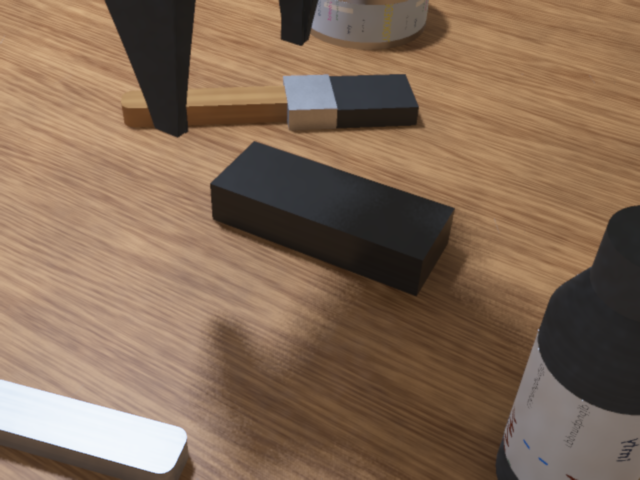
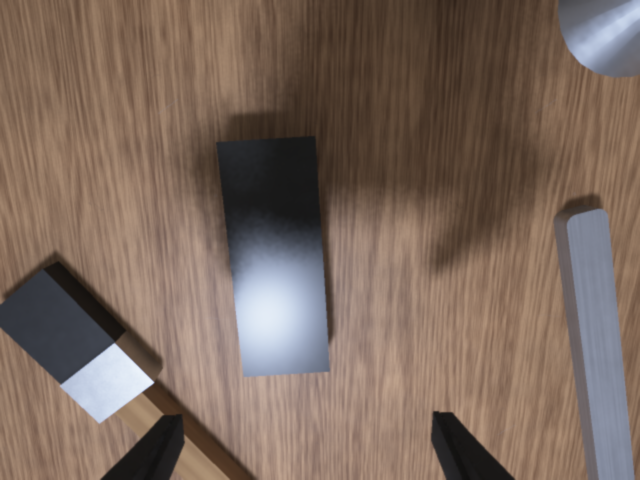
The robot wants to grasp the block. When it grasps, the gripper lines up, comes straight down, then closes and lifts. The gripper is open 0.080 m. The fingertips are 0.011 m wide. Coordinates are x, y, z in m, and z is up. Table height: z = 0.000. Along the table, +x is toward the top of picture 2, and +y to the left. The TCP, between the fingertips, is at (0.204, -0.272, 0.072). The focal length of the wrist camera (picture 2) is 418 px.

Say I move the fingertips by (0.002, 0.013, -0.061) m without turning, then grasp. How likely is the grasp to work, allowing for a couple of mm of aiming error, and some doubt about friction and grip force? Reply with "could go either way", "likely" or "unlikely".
likely
